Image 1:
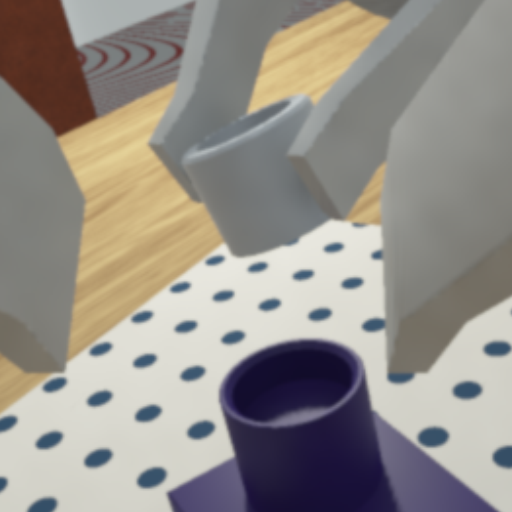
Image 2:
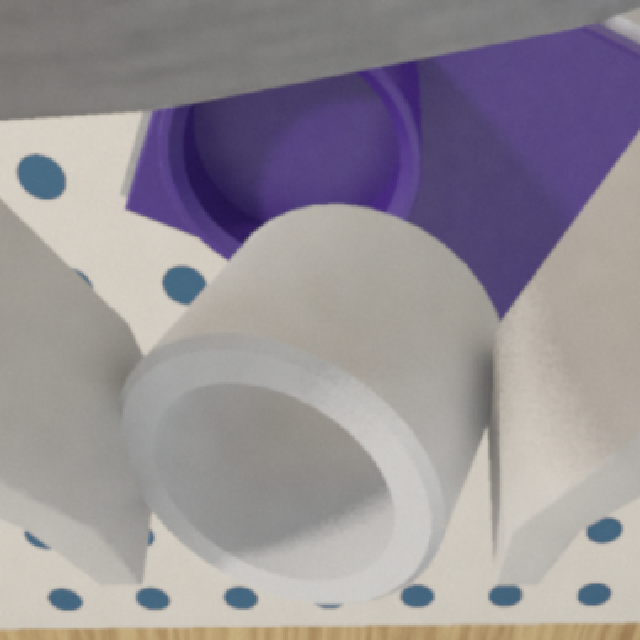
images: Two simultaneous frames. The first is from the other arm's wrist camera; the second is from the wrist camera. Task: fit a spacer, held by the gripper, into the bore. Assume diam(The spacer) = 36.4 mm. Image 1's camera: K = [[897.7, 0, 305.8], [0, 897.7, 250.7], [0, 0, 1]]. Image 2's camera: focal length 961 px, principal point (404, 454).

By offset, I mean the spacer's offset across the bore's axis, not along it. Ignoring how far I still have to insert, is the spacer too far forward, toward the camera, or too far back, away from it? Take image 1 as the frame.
It's too far forward.
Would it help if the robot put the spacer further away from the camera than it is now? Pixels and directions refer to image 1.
Yes
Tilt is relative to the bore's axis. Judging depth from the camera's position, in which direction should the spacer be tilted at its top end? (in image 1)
Toward the camera's position
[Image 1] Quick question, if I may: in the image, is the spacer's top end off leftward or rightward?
It is off 14° leftward.
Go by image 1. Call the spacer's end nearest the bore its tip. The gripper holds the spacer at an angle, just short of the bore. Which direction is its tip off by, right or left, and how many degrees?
Right, 14 degrees
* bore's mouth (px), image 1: (290, 379)
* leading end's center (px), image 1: (292, 220)
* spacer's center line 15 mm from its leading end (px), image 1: (266, 170)
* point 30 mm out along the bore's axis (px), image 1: (270, 292)
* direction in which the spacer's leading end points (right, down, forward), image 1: [0.44, 0.85, 0.28]
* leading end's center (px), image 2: (361, 342)
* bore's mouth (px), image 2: (290, 165)
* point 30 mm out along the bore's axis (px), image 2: (271, 249)
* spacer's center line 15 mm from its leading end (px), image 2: (316, 415)
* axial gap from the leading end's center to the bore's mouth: 54.3 mm
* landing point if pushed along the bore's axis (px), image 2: (372, 166)
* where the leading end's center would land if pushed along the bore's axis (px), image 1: (328, 389)
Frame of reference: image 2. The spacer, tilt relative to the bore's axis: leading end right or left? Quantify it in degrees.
17 degrees right
